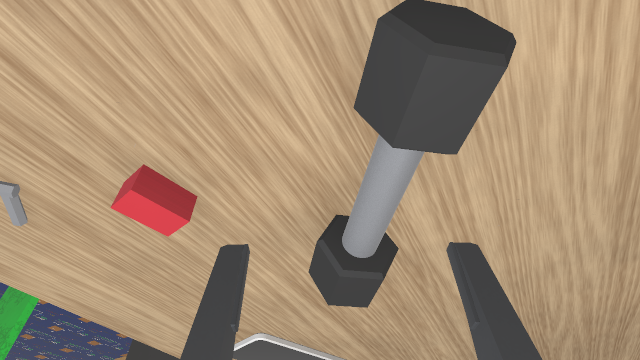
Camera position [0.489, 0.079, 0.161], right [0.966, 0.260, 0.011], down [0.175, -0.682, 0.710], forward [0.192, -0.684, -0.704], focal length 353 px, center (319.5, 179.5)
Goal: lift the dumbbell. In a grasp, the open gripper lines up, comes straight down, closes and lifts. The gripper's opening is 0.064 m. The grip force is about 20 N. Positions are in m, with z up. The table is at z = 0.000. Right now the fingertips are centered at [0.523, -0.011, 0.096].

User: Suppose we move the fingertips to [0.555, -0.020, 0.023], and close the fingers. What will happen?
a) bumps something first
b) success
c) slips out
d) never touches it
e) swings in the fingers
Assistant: e

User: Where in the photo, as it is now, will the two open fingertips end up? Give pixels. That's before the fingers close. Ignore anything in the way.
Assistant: [328, 143] and [455, 142]

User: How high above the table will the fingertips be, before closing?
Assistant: 0.023 m

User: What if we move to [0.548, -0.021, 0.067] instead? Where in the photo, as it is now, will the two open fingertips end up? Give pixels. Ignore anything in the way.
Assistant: [314, 208] and [468, 207]

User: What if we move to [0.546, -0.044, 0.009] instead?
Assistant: [302, 156] and [413, 155]
